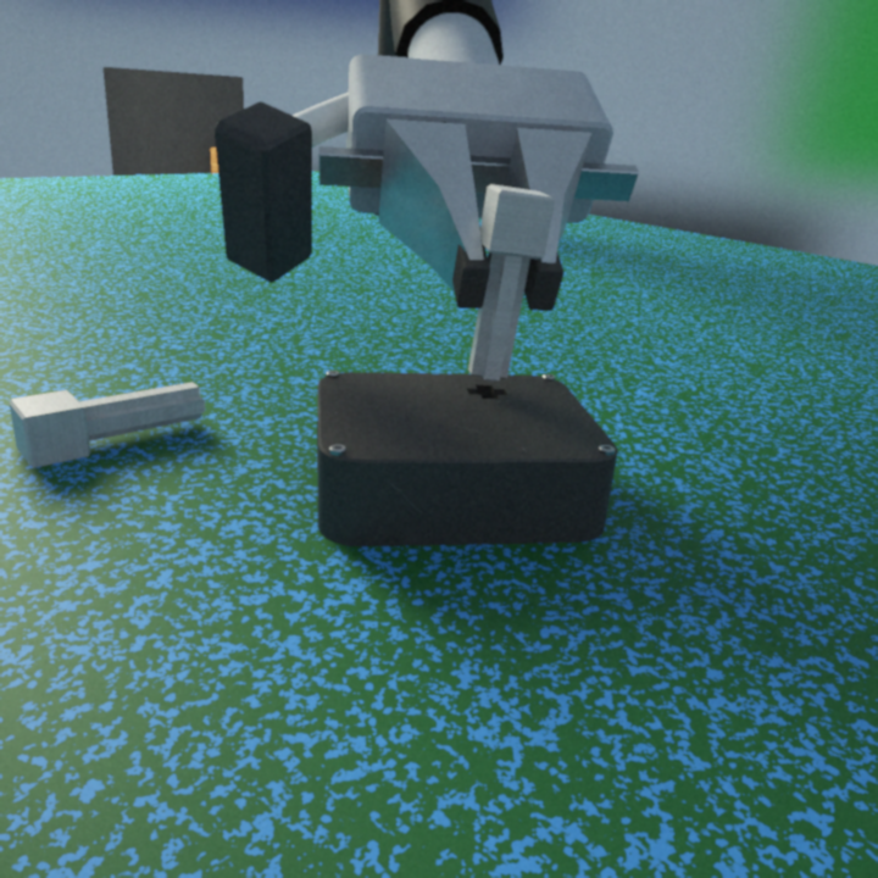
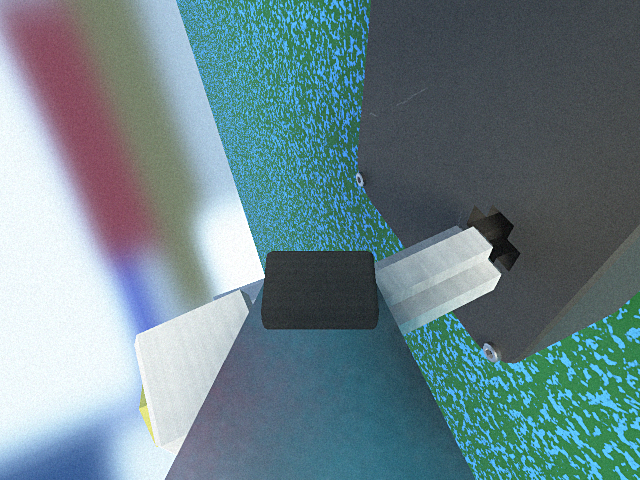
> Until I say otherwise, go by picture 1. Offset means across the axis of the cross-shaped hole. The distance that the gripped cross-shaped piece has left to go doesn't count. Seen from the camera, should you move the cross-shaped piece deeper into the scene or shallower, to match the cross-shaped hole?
Shallower
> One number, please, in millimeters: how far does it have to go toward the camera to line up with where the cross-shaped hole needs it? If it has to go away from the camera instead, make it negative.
+2.4 mm
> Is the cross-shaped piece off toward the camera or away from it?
away
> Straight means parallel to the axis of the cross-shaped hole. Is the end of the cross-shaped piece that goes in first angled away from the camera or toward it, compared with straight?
toward
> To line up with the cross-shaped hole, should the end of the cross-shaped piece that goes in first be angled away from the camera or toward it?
away
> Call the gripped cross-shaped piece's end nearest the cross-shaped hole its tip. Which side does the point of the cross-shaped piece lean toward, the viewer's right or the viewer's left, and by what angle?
The viewer's left, 5°
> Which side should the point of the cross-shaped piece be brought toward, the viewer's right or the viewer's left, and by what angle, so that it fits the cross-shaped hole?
The viewer's right, 5°
